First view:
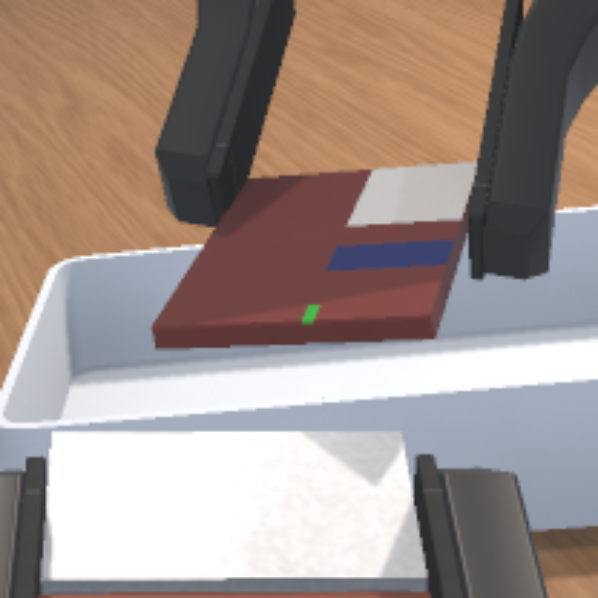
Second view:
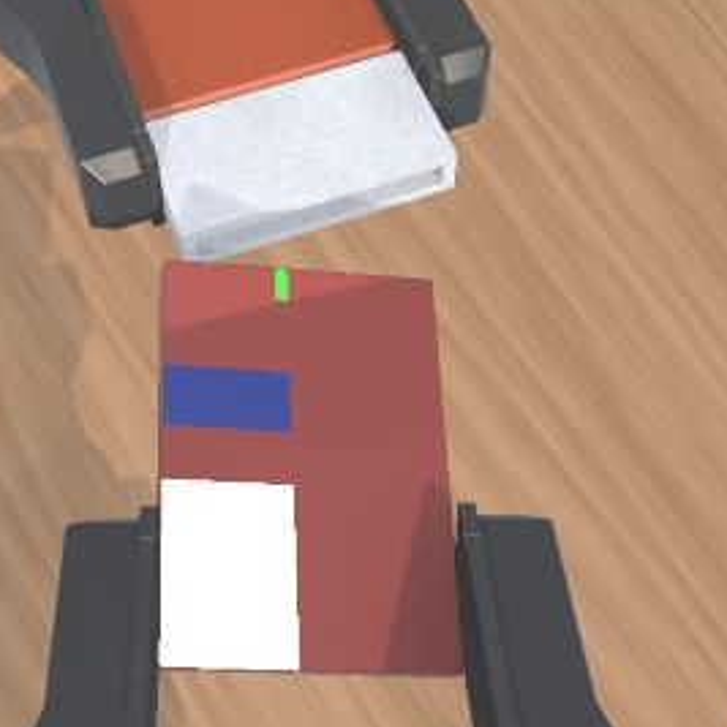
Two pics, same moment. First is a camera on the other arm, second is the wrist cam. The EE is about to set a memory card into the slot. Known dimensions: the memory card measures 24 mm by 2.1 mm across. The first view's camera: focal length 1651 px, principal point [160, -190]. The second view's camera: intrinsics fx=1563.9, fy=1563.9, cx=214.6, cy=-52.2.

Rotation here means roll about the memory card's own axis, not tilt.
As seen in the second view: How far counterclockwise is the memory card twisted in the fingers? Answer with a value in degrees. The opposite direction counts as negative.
-14
